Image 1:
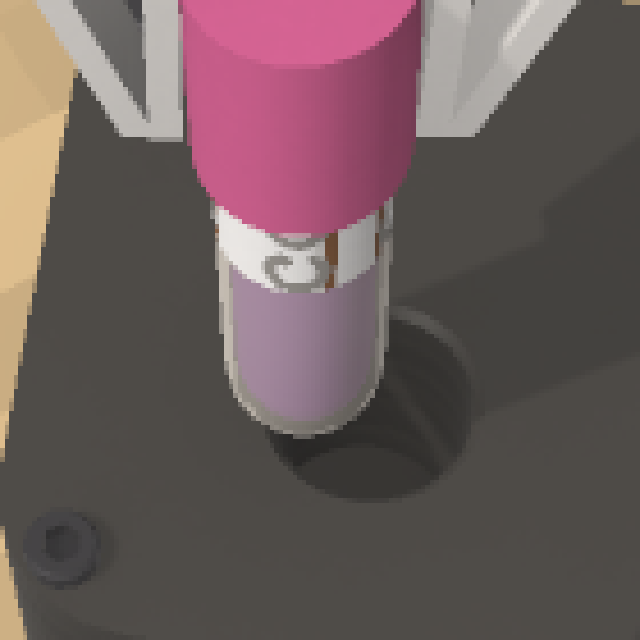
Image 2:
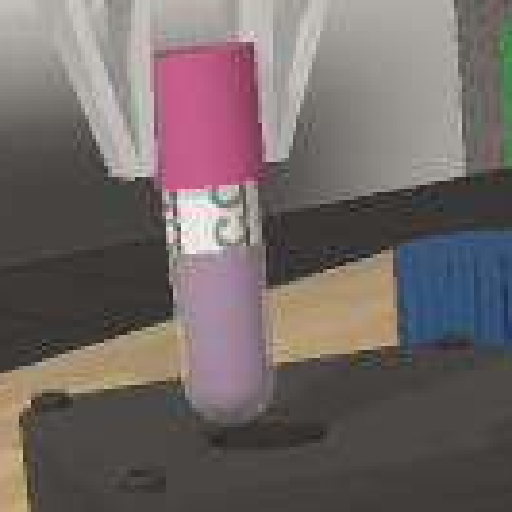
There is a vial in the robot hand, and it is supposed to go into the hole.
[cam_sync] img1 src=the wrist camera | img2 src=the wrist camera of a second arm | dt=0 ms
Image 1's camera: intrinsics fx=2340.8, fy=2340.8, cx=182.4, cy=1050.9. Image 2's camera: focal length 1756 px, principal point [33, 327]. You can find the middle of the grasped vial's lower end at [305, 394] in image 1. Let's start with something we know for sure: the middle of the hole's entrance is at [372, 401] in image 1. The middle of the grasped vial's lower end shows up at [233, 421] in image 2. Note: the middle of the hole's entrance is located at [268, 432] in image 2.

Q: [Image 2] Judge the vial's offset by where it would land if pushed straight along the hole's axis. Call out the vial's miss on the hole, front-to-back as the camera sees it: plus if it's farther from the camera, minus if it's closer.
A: -3 mm

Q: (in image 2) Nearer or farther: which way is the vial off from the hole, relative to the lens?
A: Nearer

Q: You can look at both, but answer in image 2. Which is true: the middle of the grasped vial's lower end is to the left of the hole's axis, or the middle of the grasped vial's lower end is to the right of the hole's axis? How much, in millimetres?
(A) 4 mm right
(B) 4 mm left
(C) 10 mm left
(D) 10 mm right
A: B

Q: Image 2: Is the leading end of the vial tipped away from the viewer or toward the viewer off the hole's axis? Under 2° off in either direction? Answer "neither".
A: neither

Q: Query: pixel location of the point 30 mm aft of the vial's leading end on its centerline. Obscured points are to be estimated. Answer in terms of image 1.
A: [302, 119]

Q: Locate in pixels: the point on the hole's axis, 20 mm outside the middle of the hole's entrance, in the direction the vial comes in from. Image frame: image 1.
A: [387, 232]

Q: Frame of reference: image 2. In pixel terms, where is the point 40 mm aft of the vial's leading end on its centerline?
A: [198, 77]

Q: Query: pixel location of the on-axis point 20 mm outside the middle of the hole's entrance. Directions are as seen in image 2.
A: [254, 265]

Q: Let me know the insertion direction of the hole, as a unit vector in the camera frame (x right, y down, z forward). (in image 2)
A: [0.10, 0.98, 0.18]

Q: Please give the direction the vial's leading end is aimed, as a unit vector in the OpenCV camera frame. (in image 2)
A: [0.12, 0.97, 0.20]

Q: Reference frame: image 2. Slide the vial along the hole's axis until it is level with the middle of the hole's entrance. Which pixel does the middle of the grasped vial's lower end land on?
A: [234, 440]

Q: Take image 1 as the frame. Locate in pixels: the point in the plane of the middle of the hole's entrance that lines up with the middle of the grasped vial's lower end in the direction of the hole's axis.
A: [304, 411]
